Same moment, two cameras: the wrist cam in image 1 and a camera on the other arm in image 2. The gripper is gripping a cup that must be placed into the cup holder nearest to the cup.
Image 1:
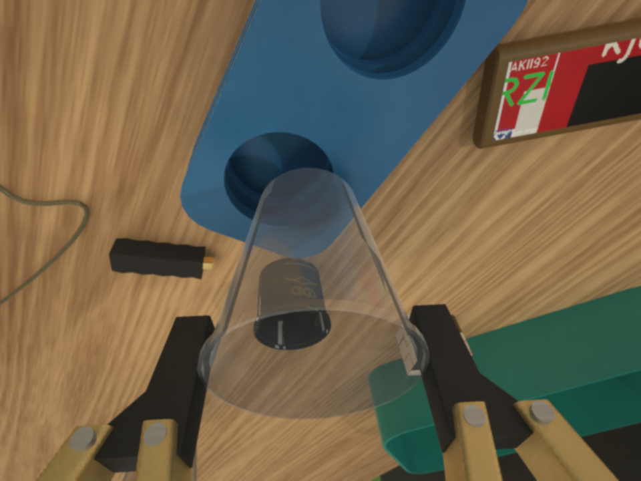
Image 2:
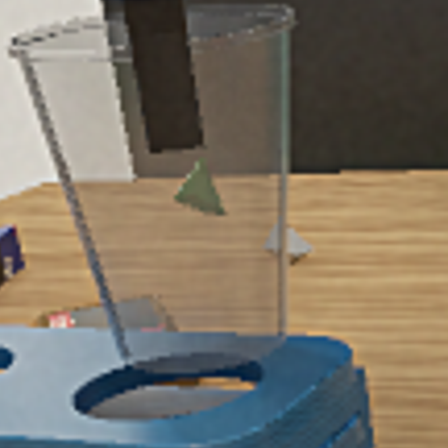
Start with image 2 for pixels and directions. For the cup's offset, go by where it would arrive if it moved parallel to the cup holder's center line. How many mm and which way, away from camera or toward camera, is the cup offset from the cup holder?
9.9 mm away from the camera.
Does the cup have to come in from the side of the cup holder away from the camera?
Yes
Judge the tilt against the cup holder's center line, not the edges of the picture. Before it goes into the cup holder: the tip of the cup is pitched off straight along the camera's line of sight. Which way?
Away from the lens
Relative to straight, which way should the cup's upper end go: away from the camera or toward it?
Its upper end should go away from the camera.
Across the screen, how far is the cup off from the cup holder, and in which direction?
9.6 mm to the right
